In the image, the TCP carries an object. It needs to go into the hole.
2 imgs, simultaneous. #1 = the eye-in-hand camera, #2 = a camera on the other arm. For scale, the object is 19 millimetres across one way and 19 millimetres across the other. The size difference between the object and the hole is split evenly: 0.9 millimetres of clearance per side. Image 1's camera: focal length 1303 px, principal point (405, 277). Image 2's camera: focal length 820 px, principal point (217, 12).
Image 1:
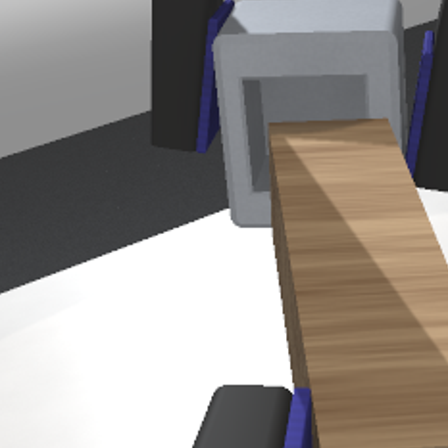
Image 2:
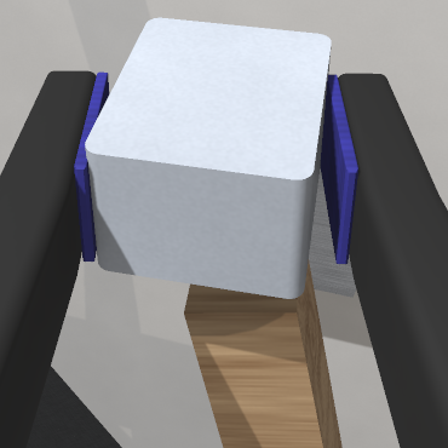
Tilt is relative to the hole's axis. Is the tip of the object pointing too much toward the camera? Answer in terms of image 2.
No
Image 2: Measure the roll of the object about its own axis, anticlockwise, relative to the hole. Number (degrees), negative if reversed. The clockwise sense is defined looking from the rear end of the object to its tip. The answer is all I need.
-3
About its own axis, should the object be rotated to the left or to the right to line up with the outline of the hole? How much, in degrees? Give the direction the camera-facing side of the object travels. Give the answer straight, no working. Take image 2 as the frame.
left, 3°
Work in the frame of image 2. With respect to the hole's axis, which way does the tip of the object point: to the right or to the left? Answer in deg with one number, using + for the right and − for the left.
-10
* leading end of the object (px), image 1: (328, 175)
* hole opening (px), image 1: (307, 136)
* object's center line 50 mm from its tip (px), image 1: (366, 320)
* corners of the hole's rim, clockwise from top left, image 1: (241, 80), (364, 77), (370, 191), (252, 193)
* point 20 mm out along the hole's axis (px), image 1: (294, 180)
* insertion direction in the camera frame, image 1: [0.03, -0.45, 0.89]
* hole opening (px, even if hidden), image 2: (216, 204)
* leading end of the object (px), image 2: (245, 268)
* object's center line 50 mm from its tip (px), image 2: (286, 442)
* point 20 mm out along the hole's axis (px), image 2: (216, 287)
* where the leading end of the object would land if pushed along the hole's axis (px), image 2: (247, 203)
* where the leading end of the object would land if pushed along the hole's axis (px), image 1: (336, 142)
